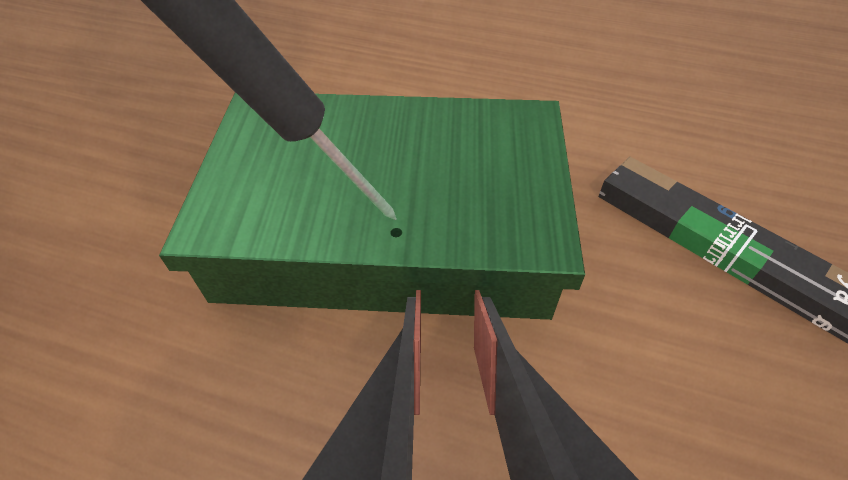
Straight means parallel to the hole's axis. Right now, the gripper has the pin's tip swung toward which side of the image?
Right
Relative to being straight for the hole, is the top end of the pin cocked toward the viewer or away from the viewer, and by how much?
Toward the viewer, 6°
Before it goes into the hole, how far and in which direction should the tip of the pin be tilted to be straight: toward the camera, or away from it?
6° toward the camera
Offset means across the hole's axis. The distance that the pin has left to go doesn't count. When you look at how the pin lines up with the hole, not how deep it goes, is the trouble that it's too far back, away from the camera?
No
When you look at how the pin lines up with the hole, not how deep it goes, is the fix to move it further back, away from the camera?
Yes
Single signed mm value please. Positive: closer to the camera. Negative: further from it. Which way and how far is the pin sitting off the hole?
1
